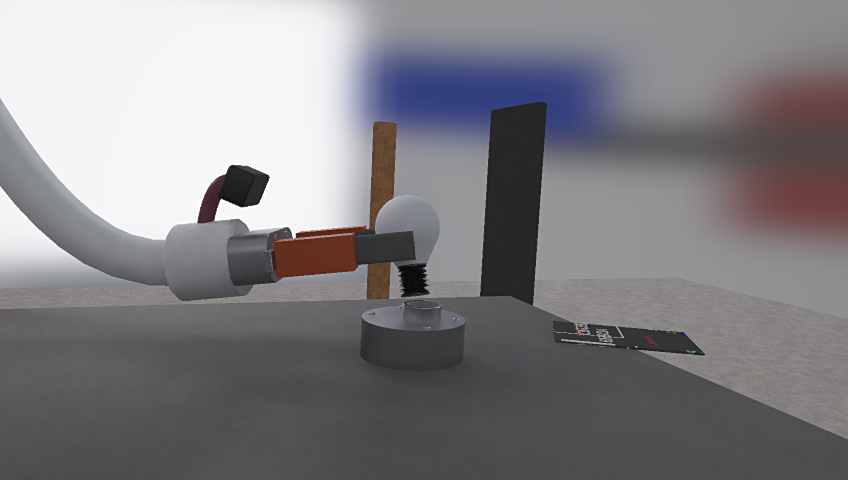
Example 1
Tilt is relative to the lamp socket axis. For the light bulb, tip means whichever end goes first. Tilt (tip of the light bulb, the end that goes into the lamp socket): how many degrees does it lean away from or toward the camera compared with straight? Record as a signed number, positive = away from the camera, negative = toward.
-14°
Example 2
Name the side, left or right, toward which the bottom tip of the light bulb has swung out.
right
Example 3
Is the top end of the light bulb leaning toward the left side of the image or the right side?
Left side
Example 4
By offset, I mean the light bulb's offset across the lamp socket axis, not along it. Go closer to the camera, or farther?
Closer.
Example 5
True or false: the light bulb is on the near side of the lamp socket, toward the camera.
False
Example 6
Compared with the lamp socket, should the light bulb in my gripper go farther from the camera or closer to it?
It should go closer to the camera.
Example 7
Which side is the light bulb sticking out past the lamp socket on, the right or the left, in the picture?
left
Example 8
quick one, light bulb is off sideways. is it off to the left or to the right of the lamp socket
to the left
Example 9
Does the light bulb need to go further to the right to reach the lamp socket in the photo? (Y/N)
Y
